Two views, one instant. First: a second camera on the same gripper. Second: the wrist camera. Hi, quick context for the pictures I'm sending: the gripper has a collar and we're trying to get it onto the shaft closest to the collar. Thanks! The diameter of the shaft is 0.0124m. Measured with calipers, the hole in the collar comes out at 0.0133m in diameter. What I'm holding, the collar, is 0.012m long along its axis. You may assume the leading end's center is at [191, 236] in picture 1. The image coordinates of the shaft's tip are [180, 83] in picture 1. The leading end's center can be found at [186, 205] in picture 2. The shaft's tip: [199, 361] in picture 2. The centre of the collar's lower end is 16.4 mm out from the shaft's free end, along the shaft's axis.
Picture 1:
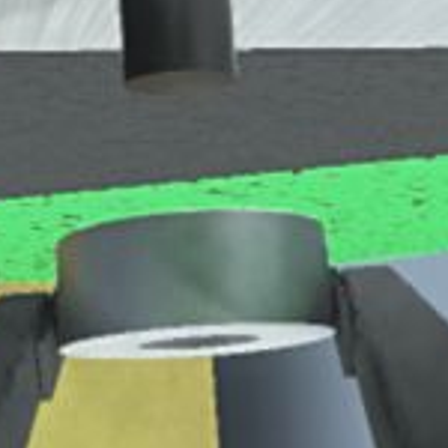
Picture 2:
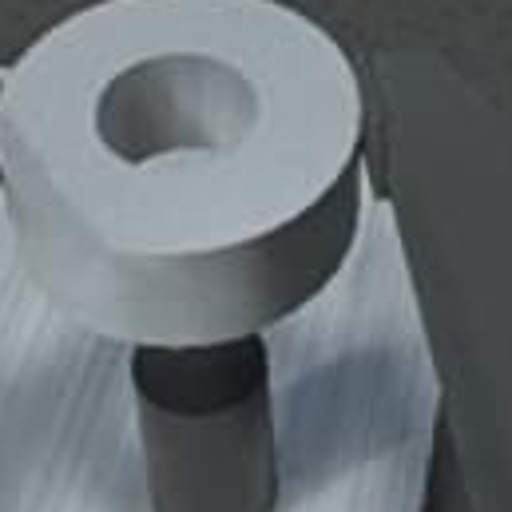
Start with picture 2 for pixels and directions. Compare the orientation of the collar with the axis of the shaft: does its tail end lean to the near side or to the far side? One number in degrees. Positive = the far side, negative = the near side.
-5.4

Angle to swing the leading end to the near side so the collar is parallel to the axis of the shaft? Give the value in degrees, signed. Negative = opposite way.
5.4

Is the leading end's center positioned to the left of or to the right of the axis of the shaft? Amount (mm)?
0.3 mm right

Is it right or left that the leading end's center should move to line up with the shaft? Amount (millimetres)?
0.3 mm left

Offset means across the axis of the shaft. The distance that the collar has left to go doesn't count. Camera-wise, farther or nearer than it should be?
Farther

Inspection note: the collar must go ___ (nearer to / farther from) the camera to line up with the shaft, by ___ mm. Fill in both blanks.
Nearer to, 2.9 mm
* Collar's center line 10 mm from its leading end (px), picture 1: [197, 327]
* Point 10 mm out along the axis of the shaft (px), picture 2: [191, 283]
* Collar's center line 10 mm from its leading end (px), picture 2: [178, 125]
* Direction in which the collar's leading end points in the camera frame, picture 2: [0.04, 0.74, 0.68]
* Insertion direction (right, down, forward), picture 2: [0.05, 0.80, 0.60]
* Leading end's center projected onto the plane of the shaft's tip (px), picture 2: [200, 337]
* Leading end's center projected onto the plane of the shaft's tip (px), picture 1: [180, 89]
